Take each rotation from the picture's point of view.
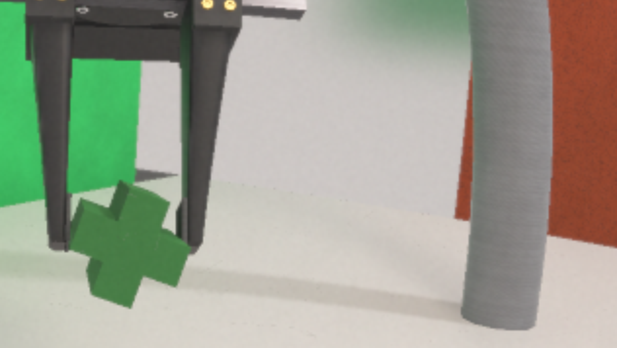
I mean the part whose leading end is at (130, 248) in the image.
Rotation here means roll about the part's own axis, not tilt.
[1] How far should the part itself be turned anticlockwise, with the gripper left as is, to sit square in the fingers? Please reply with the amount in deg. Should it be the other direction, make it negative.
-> +18
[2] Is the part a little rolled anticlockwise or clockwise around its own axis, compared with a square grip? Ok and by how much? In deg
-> Clockwise, 18°
